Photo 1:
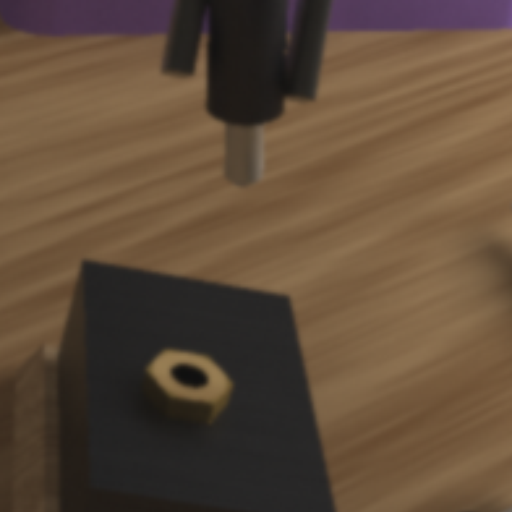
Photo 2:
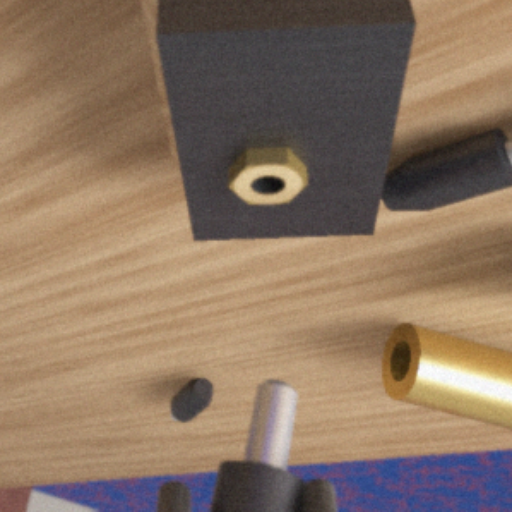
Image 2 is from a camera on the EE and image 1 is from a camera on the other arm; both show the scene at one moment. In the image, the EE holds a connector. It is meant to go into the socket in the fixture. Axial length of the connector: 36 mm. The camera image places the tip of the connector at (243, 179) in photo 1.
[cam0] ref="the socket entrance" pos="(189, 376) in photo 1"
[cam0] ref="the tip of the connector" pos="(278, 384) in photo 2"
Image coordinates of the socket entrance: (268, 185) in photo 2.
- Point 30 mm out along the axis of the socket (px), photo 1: (241, 188)
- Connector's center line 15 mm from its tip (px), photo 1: (245, 80)
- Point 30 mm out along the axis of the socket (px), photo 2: (278, 374)
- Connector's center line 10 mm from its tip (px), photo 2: (264, 466)
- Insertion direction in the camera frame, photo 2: [-0.01, -0.76, 0.65]
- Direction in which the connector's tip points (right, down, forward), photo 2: [0.21, -0.75, 0.63]
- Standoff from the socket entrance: 31.4 mm
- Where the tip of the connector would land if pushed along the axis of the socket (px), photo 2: (267, 185)
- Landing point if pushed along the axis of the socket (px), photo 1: (188, 375)

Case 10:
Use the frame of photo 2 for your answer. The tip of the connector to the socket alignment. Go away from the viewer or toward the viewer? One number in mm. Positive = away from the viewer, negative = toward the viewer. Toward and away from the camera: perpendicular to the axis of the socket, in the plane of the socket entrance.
0.0

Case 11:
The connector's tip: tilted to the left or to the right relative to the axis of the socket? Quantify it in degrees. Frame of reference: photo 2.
13 degrees right

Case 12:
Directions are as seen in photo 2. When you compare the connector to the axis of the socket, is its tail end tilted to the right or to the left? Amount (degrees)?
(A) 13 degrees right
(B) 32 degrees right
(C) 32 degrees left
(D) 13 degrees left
D

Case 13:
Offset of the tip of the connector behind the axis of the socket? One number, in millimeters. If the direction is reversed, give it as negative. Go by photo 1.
0.0

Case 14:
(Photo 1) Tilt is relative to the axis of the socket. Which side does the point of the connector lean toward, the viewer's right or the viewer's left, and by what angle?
The viewer's right, 13°

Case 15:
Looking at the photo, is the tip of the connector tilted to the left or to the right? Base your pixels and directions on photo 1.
To the right.
